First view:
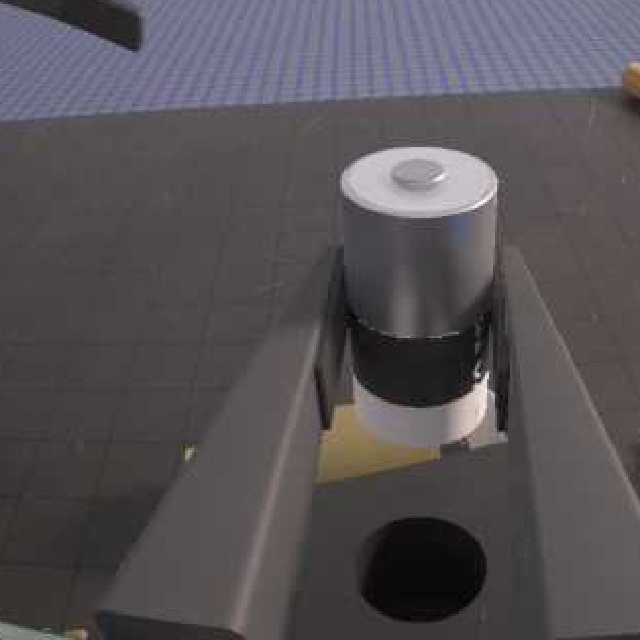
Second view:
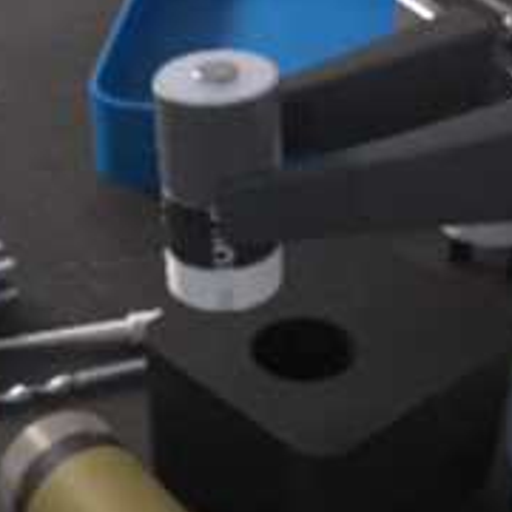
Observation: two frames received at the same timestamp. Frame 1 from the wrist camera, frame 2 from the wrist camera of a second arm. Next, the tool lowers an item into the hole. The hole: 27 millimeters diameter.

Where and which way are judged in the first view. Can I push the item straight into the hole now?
Not yet. Move the item 1.8 mm left and 21.4 mm toward the camera. Then slide it straight in.
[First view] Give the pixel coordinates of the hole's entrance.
(419, 567)
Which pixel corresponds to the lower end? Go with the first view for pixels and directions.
(420, 402)
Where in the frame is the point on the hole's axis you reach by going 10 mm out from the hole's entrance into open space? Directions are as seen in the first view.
(418, 539)
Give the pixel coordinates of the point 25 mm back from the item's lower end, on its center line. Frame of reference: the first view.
(419, 301)
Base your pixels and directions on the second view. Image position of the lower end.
(224, 279)
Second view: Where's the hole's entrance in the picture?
(303, 348)
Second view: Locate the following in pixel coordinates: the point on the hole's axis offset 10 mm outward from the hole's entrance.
(305, 316)
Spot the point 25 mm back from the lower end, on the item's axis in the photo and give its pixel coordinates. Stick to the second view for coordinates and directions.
(220, 183)
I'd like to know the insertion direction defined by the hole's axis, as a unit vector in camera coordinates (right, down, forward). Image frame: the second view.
[0.05, 0.75, 0.66]
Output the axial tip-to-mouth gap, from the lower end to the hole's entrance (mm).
26.9
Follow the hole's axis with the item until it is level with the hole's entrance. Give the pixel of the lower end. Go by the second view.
(224, 369)
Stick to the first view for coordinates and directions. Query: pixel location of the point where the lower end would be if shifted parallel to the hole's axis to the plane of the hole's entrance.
(424, 488)
